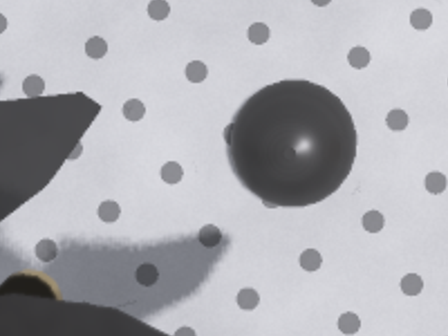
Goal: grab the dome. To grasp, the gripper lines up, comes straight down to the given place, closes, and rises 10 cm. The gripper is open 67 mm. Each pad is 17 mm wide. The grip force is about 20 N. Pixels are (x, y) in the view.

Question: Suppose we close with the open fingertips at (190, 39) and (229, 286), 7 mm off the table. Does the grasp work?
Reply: No.
